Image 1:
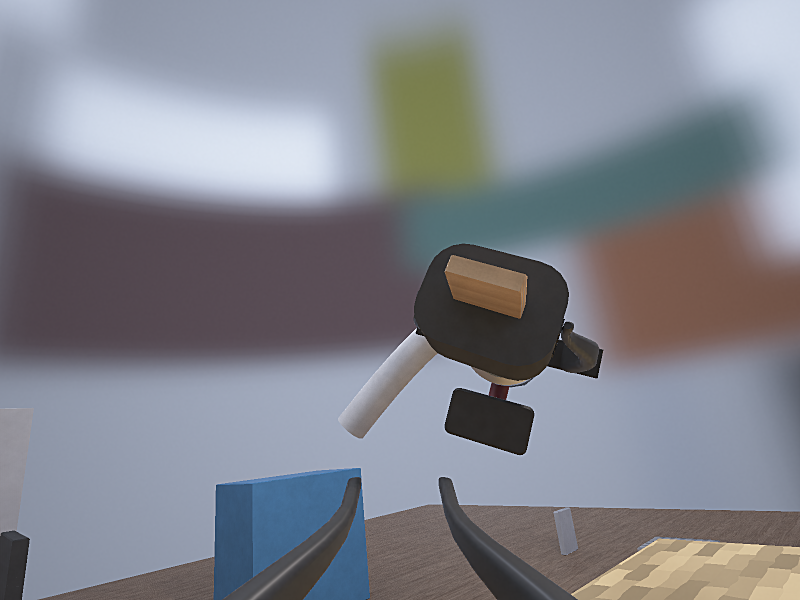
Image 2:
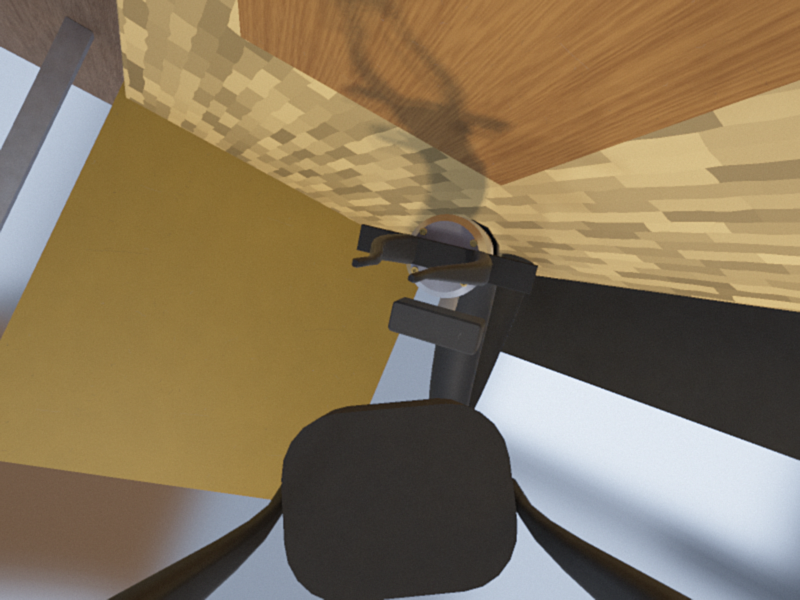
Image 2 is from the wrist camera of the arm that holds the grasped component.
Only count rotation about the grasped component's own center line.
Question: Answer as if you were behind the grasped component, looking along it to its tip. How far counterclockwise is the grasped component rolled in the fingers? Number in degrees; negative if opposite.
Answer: +5
